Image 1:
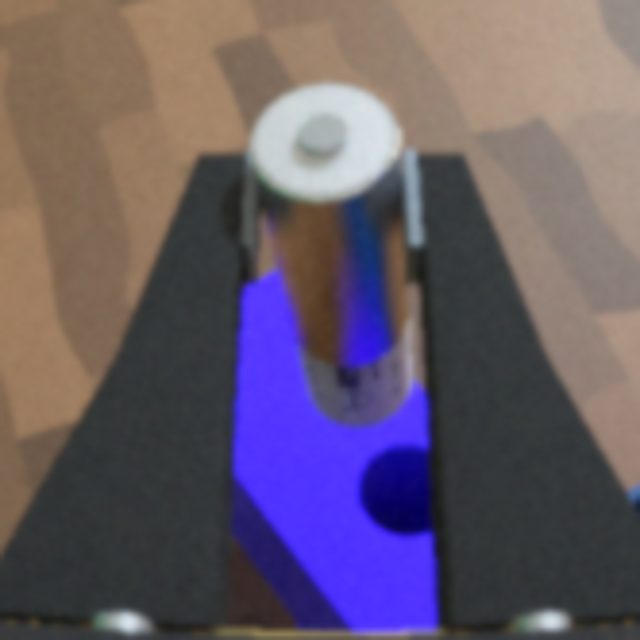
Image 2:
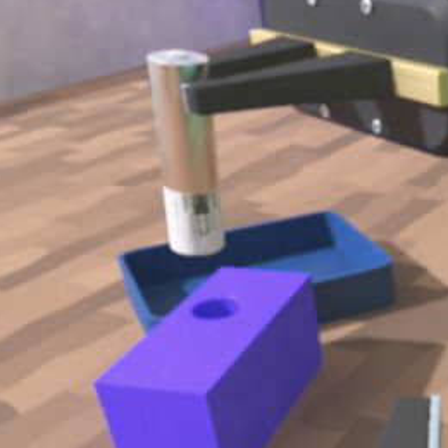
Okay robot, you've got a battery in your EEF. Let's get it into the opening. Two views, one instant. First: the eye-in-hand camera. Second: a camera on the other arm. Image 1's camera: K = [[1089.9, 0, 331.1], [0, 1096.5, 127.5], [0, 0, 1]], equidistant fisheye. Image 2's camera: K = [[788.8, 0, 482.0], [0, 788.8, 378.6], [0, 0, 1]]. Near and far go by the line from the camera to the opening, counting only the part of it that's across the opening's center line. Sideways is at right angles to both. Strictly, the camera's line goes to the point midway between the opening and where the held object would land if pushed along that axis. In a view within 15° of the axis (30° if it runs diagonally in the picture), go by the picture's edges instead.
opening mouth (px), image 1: [408, 490]
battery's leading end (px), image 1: [359, 380]
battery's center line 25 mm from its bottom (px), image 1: [348, 306]
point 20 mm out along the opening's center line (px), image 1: [414, 442]
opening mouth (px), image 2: [217, 307]
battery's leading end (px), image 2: [198, 245]
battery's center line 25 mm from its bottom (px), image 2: [191, 178]
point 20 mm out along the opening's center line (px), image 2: [207, 261]
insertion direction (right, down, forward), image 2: [0.01, 0.84, 0.54]
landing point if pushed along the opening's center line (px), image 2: [215, 321]
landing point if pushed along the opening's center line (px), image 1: [355, 462]
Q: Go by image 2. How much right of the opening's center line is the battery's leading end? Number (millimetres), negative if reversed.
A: -1.8
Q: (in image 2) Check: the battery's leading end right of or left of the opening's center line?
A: left
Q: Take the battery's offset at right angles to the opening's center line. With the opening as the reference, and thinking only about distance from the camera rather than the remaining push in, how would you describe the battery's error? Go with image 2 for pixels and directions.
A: Closer to the camera than the target
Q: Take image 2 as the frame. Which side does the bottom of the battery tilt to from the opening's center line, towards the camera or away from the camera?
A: away
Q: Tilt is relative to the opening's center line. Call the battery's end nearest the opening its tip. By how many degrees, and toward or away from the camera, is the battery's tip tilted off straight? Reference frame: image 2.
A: 3 degrees, away from the camera.
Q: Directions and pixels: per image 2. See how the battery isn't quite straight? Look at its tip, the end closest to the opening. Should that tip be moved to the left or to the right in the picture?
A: Right
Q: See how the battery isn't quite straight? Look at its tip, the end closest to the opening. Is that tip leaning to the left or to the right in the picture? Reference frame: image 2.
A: Left
